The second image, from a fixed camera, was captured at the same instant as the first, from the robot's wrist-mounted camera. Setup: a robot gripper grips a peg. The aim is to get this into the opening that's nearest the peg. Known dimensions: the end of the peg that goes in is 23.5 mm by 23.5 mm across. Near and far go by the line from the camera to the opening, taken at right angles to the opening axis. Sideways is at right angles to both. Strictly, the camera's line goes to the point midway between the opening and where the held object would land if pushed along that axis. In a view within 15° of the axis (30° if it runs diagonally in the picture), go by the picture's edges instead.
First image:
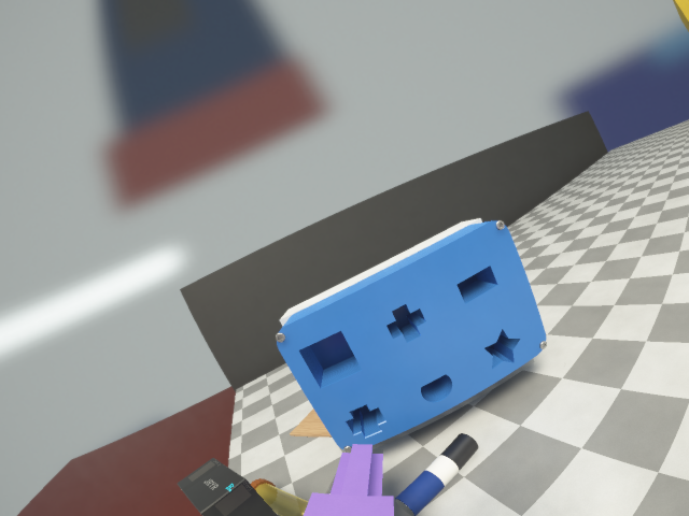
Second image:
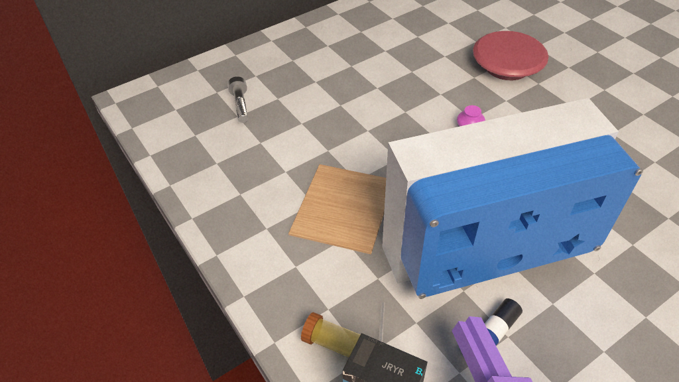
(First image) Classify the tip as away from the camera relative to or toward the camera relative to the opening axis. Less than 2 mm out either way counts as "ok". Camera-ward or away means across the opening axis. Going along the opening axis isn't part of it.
ok
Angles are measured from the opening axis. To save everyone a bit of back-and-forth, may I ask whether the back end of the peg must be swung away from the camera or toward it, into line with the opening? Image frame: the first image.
Away
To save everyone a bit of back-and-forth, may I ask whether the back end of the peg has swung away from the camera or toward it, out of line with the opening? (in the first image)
Toward
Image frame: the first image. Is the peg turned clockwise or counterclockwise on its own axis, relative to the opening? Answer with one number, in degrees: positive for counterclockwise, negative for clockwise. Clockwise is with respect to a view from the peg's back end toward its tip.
-25
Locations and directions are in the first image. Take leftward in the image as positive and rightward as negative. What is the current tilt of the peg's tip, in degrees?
-7°
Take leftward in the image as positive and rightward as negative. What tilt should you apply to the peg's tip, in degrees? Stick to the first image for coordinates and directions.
7°
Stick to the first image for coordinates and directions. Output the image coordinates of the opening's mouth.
(365, 421)
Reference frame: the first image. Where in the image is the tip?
(362, 461)
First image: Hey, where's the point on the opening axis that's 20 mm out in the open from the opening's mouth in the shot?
(367, 437)
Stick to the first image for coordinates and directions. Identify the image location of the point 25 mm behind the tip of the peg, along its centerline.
(358, 484)
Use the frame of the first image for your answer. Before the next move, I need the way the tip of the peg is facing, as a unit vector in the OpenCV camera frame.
[0.12, 0.09, 0.99]
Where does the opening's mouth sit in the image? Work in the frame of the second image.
(448, 278)
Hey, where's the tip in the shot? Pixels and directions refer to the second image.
(467, 327)
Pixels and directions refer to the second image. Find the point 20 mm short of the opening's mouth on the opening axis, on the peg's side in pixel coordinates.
(458, 298)
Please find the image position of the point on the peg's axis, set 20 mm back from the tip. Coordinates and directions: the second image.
(478, 348)
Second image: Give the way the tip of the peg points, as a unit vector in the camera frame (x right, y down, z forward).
[-0.21, -0.61, 0.77]
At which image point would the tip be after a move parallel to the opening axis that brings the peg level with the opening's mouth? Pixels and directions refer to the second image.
(444, 277)
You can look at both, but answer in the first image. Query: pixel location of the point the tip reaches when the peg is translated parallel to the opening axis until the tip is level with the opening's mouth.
(358, 421)
